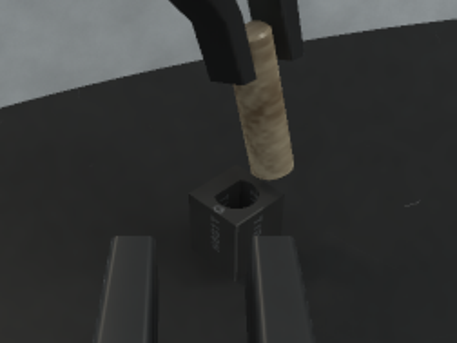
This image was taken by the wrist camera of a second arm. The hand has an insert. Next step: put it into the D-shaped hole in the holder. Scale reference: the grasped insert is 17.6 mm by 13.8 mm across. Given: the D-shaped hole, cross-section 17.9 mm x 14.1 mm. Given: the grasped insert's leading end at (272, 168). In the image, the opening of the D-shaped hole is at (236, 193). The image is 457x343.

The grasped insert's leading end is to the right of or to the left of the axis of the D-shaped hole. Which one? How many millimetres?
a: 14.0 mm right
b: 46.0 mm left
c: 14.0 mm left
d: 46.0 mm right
a
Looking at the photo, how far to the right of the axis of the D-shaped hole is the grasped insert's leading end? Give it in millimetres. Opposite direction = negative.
14.0
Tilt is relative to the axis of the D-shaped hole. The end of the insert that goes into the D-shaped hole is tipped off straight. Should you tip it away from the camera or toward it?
away
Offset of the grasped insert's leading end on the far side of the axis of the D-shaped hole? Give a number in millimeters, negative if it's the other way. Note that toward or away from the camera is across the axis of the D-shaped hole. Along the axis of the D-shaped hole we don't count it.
10.4
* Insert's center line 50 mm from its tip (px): (252, 58)
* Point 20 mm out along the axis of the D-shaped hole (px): (237, 153)
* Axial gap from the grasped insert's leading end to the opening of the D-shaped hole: 5.3 mm
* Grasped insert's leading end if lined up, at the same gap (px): (236, 183)
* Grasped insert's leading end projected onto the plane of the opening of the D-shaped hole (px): (272, 179)
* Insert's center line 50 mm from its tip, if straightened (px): (278, 60)
